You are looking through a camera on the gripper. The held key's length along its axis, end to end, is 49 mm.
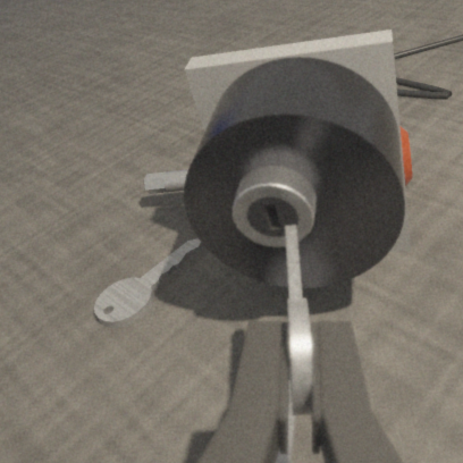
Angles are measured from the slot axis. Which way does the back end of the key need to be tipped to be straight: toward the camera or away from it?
The back end needs to be tipped away from the camera.

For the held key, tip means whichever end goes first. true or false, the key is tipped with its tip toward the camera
false

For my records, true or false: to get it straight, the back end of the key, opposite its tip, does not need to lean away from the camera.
False

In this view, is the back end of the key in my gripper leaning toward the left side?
No

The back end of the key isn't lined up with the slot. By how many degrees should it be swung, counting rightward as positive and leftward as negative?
-8°

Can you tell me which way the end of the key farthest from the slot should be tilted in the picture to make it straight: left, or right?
Left

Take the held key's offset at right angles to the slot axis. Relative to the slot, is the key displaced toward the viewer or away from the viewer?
Toward the viewer

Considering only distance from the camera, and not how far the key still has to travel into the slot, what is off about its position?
It is too close to the camera

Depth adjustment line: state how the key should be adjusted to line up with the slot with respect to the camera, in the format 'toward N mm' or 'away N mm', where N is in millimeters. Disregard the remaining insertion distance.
away 3 mm

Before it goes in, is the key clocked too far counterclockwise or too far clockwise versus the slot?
clockwise

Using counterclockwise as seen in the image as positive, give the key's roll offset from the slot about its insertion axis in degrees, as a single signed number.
-10

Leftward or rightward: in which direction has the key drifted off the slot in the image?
Rightward

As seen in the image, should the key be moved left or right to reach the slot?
Left

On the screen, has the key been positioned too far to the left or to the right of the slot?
It has been positioned too far to the right.
